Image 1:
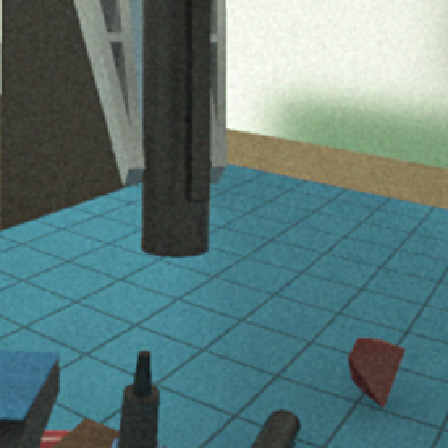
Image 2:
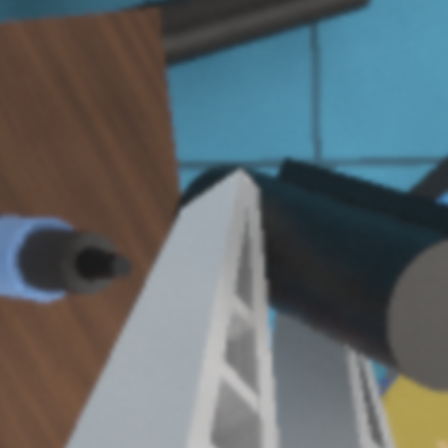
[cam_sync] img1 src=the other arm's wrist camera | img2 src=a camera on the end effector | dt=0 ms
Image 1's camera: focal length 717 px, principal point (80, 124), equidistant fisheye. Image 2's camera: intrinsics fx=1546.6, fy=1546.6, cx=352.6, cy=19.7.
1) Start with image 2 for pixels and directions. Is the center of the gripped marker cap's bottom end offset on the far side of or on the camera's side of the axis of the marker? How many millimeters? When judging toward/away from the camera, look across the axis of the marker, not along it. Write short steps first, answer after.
Image 2: leading end at (226, 220), marker at (121, 266)
Image 1: leading end at (174, 250), marker at (144, 353)
Let g be the gap along the axis, d the offset away from image 2's camera, and s the offset downward in image 2
s ≈ -6.6 mm
In image 2 it looks 11.6 mm out along the axis: 0.42 g + 0.91 d + 0.03 s = 11.6
In image 1 it looks 20.6 mm out along the axis: 0.87 g - 0.39 d + 0.32 s = 20.6
Solving: g = 26.4 mm, d = 0.8 mm
Answer: Far side, 0.8 mm
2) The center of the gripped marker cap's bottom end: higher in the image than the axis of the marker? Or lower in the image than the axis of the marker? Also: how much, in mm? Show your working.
Leading end at (226, 220), marker at (121, 266)
Gap along the axis ≈ 26.6 mm
Pushed straight on, it lands at (131, 217)
Its miss has a component of 50.1 px up in the image
Scale that way ≈ 7.6 px/mm
Offset = 50.1 / 7.6 = 6.6 mm
Answer: Higher, 6.6 mm
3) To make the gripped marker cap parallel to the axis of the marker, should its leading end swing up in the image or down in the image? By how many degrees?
Down, 8 degrees
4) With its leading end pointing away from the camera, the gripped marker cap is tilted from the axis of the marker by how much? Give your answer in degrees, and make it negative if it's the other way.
6
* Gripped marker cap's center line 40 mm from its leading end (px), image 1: (176, 47)
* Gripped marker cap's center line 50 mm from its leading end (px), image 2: (430, 305)
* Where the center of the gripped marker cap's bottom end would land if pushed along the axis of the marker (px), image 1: (165, 365)
